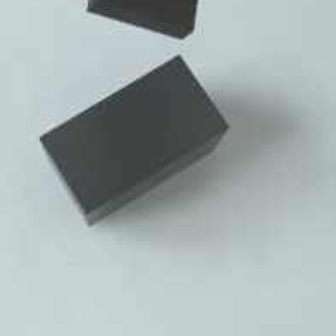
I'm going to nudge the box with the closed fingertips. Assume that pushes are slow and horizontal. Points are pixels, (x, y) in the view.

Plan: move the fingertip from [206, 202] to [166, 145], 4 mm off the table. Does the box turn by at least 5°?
Yes
